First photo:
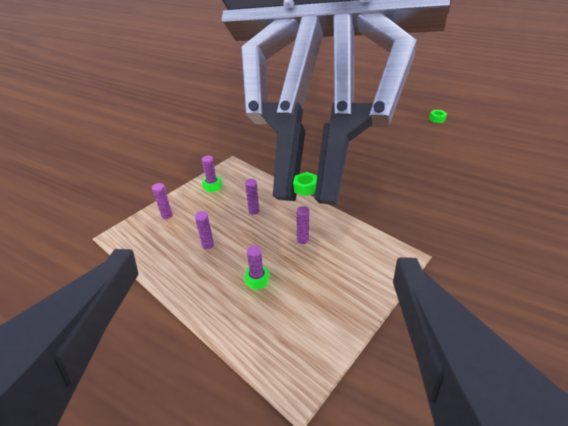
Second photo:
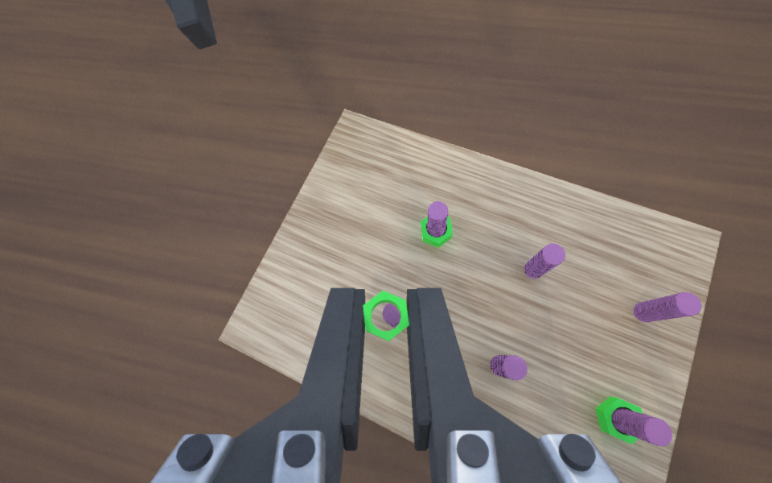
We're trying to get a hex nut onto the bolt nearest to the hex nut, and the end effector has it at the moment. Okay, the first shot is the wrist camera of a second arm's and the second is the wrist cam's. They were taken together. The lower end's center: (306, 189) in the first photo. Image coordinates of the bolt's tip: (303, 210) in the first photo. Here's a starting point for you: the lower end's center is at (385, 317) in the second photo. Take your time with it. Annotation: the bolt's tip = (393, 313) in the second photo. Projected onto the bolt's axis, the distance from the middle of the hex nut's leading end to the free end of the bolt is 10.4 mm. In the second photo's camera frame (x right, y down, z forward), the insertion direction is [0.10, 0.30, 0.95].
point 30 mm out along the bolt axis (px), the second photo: (379, 295)
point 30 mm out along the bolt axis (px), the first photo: (303, 152)
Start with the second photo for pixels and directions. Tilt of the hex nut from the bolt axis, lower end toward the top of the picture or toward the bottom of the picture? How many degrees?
0°
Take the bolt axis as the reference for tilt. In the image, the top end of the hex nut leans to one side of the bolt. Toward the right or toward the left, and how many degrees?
Toward the right, 6°
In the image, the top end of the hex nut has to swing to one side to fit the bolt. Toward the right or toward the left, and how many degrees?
Toward the left, 6°
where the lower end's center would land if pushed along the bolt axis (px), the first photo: (306, 207)
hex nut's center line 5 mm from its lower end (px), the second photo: (385, 315)
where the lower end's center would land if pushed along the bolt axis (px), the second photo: (390, 321)
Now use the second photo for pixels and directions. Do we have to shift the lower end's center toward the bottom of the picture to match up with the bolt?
no
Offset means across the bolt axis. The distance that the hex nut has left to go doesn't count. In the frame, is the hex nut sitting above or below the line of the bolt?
Below
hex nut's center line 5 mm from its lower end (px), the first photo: (305, 179)
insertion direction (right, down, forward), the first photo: [0.03, 0.74, 0.67]
